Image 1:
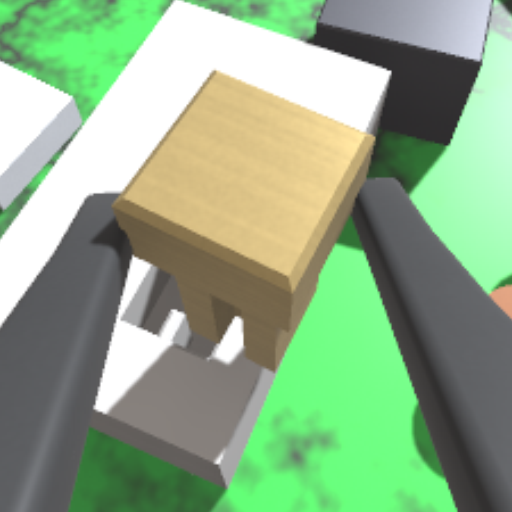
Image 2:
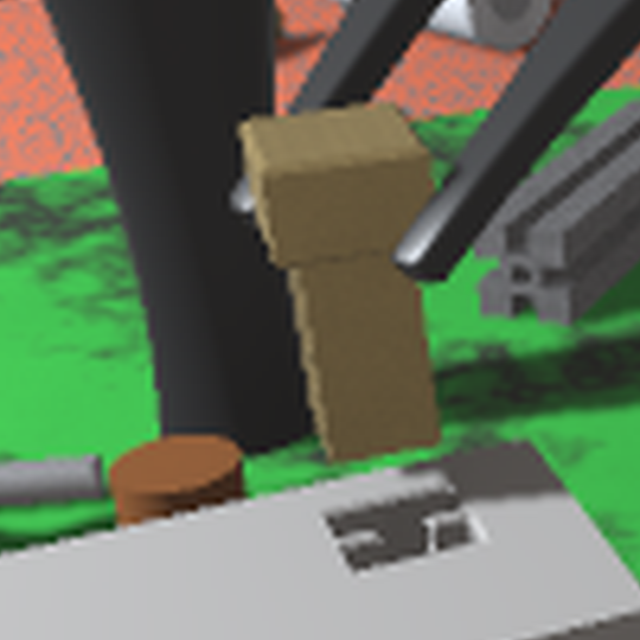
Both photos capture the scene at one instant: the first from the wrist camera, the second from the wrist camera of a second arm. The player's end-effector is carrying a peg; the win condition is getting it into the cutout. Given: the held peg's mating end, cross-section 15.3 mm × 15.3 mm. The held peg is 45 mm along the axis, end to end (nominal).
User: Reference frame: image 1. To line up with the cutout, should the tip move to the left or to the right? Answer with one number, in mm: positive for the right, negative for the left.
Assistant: -10.9
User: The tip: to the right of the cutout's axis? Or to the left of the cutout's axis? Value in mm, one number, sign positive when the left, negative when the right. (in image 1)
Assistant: -10.9
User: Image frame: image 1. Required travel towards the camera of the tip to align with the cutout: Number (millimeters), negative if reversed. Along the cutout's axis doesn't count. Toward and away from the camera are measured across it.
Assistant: -8.4
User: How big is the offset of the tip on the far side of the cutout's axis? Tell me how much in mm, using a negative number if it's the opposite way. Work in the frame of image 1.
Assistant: -8.4
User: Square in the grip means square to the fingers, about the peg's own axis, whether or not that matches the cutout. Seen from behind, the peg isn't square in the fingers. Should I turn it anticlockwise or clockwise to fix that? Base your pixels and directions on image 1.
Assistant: anticlockwise
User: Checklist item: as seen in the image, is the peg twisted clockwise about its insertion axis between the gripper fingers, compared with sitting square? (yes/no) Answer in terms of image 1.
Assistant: Yes
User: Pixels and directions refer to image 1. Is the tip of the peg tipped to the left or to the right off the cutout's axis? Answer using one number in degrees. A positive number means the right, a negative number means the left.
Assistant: 0
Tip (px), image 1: x=255, y=309
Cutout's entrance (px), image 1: x=186, y=293
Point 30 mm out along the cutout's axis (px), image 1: x=165, y=213
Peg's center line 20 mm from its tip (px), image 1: x=253, y=259
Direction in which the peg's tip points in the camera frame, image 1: [-0.05, 0.54, 0.84]
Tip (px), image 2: x=377, y=432
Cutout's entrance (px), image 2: x=404, y=525
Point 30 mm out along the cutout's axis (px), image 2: x=375, y=328
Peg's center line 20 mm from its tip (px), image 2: x=357, y=303
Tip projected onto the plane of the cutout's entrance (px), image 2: x=384, y=481
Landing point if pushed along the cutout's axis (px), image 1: x=255, y=326
